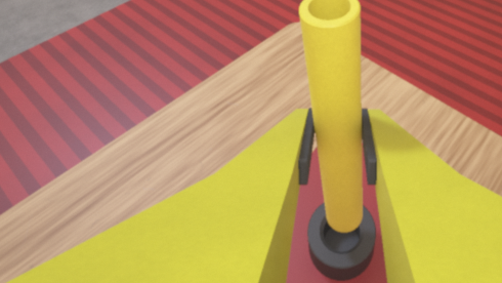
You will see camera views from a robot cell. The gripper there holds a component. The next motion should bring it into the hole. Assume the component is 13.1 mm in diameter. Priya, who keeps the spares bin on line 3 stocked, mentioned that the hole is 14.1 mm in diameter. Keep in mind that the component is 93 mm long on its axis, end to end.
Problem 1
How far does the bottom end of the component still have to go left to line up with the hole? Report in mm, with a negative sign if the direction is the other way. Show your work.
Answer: Lower end at (344,213), hole at (341,230)
Gap along the axis ≈ 13.4 mm
Pushed straight in, it lands at (343,230)
Its miss has a component of 2.1 px right
Scale that way ≈ 2.64 px/mm
Offset = 2.1 / 2.64 = 0.8 mm
=> +0.8
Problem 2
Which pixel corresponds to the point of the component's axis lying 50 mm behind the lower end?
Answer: (338,128)
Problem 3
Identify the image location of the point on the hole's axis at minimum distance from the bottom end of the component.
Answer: (342,213)
